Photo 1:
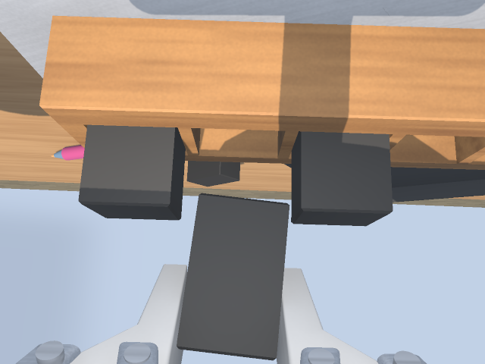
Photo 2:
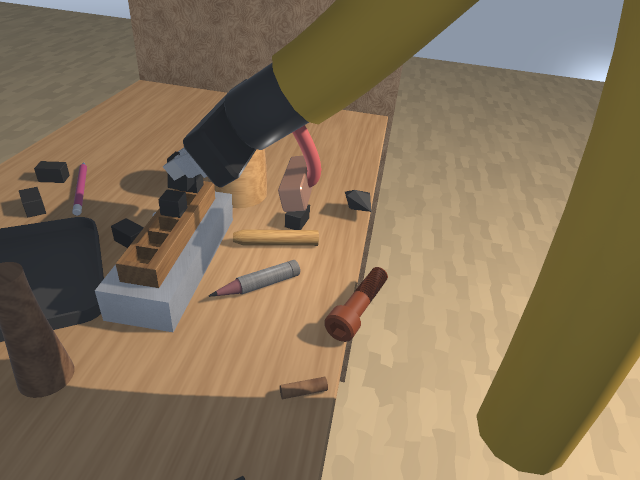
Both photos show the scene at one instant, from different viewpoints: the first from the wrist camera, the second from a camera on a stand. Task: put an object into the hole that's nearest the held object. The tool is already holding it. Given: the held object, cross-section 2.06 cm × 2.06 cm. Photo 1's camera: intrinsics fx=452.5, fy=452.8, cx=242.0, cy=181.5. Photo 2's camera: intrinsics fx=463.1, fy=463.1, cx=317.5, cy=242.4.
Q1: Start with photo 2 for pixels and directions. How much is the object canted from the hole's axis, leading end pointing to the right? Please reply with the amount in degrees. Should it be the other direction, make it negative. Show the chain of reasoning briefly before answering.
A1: Leading end at (181, 185)
10 mm back along its center line: (181, 177)
If it were straight, that would be at (180, 177)
The difference has a component of 0.9 px to the right
At about 0.99 px/mm, that's 0.9 / 0.99 = 0.9 mm
Its tail end leans asin(0.9 / 10) = 5° that way, so its leading end points to the left
Final answer: -5

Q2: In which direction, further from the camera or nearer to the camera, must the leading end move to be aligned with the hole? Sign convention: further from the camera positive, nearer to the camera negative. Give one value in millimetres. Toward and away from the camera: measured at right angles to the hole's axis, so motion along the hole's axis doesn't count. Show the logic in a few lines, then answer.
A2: Photo 2: leading end at (181, 185), hole at (183, 198)
Photo 1: leading end at (243, 208), hole at (238, 144)
Let g be the gap along the axis, d the offset away from photo 2's camera, and s the offset to the right in photo 2
s ≈ -0.6 mm
In photo 2 it looks 13.3 mm out along the axis: 0.85 g + 0.52 d = 13.3
In photo 1 it looks 1.8 mm across the axis (right is positive): -0.9 d - 0.43 s = 1.8
Solving: g = 16.7 mm, d = -1.7 mm
Final answer: 1.7

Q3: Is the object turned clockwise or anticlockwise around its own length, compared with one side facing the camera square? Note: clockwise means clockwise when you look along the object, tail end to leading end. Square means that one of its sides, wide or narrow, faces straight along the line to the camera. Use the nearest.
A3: clockwise

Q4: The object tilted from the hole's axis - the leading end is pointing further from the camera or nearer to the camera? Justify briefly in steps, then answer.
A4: If it were straight, the object would be seen about 60° from end-on
It's seen about 63° from end-on
Its tail end leans 63 - 60 = 3° further from the camera, so its leading end points nearer to the camera
Final answer: nearer

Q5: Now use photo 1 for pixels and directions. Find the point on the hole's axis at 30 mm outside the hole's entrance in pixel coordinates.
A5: (234, 263)

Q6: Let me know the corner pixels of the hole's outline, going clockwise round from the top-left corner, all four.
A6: (190, 128), (285, 130), (277, 158), (199, 155)

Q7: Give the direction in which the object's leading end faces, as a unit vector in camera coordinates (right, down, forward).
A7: [0.11, -0.95, 0.30]

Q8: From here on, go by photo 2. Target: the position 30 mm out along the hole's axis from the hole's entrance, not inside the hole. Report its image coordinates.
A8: (180, 173)

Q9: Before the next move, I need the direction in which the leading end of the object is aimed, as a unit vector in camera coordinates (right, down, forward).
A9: [-0.15, 0.83, 0.53]

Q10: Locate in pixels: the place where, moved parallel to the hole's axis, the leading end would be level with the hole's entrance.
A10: (182, 199)

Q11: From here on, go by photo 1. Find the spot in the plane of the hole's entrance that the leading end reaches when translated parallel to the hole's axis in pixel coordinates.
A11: (245, 144)

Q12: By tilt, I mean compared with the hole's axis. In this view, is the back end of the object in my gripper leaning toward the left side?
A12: Yes

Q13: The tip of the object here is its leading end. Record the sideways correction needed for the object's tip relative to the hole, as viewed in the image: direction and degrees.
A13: Left, 5°
